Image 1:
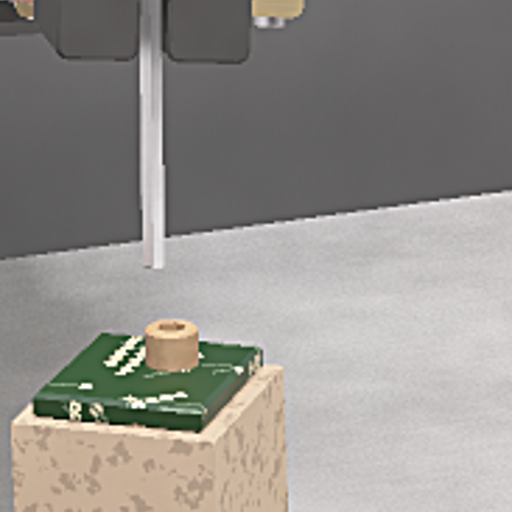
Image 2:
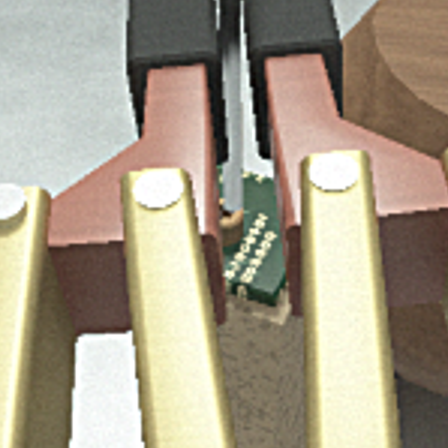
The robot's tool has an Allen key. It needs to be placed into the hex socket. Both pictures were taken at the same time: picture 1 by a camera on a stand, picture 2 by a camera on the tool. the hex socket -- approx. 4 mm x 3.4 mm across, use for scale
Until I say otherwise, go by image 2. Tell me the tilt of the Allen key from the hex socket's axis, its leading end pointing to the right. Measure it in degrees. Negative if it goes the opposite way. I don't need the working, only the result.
1.5

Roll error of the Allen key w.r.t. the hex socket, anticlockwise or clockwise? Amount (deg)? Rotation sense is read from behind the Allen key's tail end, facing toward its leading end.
Can't tell exactly from this view: probably between 2.0° clockwise and 49.0° anticlockwise. A closer look or another angle would help.

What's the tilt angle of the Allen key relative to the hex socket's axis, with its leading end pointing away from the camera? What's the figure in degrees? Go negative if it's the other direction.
1.5

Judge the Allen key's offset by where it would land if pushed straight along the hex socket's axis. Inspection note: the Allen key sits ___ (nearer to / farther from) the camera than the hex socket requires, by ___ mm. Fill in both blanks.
Nearer to, 5.3 mm
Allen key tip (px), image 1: (153, 266)
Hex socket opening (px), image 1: (171, 326)
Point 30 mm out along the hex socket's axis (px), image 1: (162, 96)
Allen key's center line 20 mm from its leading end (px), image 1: (151, 113)
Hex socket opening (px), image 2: (223, 211)
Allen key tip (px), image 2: (233, 206)
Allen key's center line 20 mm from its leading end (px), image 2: (231, 107)
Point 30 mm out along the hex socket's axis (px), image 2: (224, 61)
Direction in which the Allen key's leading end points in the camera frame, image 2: [0.01, 0.82, 0.58]
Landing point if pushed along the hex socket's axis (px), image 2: (232, 234)
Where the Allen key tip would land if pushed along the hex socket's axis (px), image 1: (155, 314)
